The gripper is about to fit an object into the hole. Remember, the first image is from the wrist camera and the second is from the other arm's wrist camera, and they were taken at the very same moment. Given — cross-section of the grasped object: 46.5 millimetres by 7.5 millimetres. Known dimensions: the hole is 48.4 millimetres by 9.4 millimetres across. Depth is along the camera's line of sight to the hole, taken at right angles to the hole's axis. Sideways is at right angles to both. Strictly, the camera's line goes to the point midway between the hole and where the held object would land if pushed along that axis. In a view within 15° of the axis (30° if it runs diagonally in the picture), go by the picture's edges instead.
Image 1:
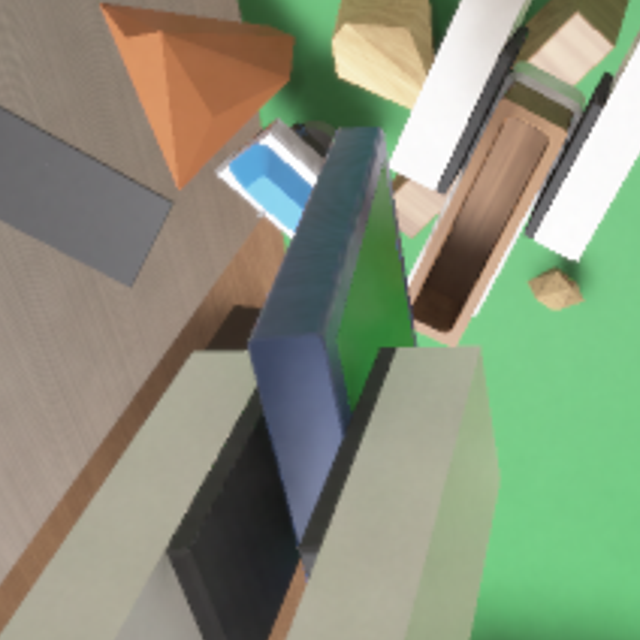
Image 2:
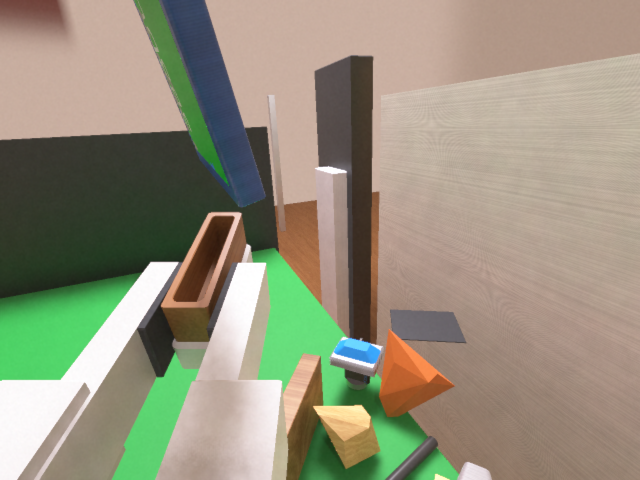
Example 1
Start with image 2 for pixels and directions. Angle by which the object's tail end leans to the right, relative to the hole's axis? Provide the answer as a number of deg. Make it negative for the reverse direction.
-9
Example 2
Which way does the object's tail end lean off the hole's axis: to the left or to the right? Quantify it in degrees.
left, 9°
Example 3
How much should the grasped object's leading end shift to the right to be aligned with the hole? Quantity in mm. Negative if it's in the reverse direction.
-11
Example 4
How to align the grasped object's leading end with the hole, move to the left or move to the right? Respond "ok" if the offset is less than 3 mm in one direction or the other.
left
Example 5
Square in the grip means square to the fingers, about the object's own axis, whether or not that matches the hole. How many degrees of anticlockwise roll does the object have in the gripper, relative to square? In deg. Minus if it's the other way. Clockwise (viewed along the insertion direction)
0
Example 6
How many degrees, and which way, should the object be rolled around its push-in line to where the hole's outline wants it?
30° clockwise.
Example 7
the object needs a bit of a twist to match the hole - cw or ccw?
cw
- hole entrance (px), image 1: [477, 229]
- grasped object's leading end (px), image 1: [381, 258]
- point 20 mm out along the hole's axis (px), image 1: [458, 267]
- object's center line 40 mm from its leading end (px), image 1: [353, 389]
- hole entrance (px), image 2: [208, 251]
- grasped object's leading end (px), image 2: [227, 175]
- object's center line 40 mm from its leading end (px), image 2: [170, 21]
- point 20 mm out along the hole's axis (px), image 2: [195, 203]
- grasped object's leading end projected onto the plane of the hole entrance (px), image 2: [241, 251]
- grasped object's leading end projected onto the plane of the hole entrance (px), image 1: [420, 202]
